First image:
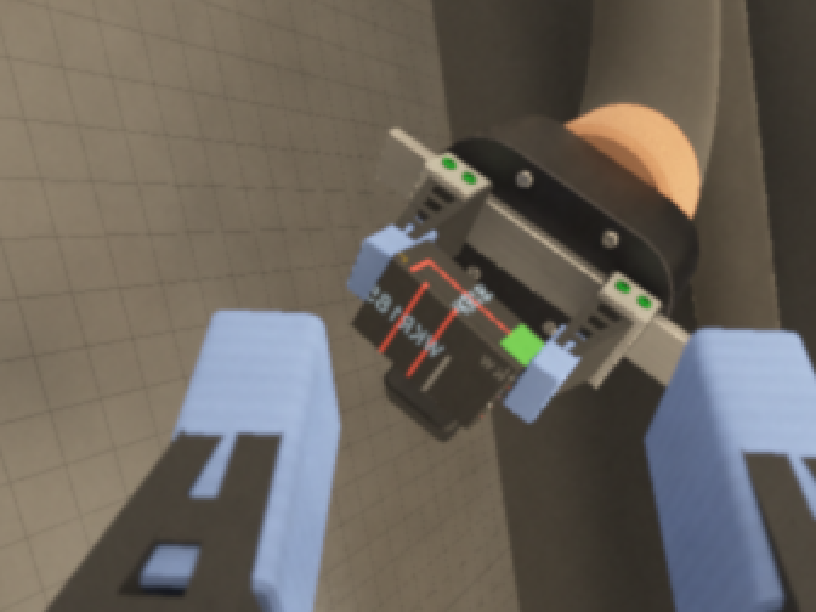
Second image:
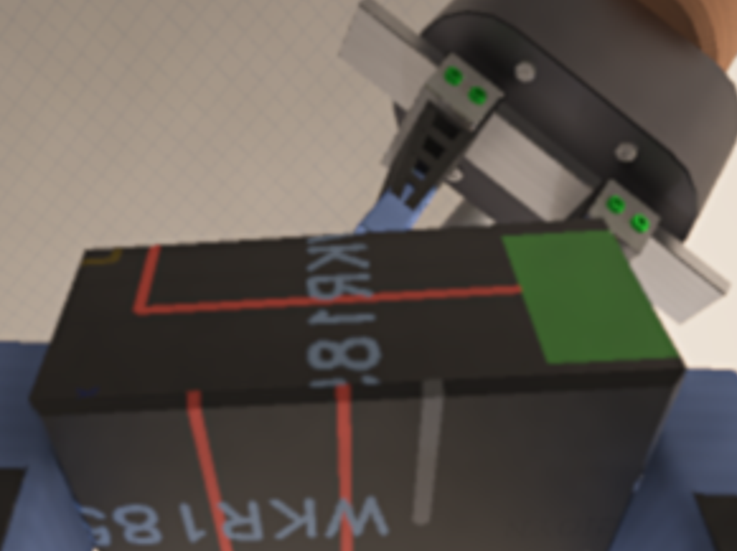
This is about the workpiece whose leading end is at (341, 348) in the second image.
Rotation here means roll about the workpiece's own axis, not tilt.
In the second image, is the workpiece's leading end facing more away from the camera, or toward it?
away
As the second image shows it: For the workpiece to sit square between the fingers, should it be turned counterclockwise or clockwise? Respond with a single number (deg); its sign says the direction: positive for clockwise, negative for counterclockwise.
6
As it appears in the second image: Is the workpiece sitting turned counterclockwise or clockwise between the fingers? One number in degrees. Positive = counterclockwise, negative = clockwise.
6
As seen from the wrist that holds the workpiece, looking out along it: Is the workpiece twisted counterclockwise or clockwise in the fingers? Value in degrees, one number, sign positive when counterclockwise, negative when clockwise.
6
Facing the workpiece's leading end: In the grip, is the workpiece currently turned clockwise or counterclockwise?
clockwise
